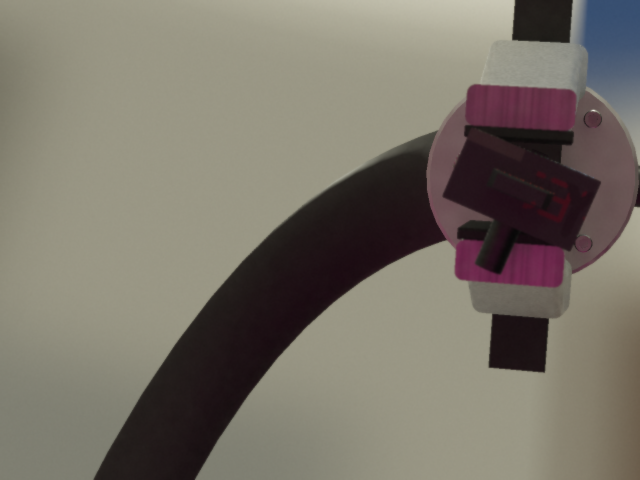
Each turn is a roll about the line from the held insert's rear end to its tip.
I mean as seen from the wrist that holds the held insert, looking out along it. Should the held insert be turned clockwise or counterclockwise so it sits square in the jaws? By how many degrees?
19° clockwise
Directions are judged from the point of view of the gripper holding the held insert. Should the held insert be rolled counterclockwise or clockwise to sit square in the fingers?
clockwise
